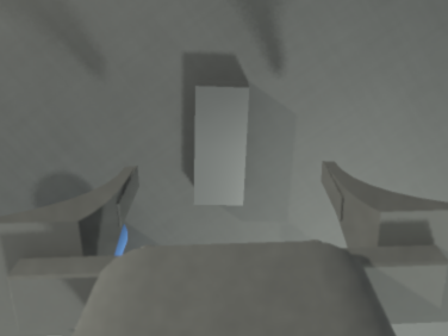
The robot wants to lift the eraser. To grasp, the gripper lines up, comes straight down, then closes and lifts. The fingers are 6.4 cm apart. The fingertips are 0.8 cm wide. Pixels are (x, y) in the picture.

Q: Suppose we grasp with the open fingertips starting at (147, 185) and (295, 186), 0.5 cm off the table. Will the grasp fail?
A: No.
